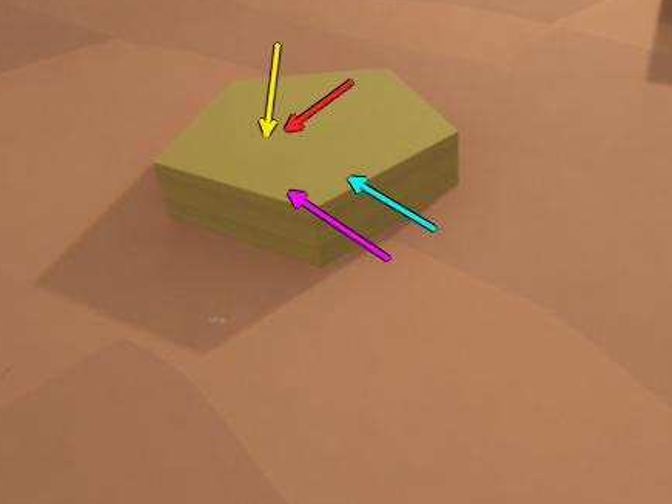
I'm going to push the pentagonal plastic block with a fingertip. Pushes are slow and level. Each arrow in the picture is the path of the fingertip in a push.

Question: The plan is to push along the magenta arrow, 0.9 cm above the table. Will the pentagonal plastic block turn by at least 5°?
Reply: Yes.
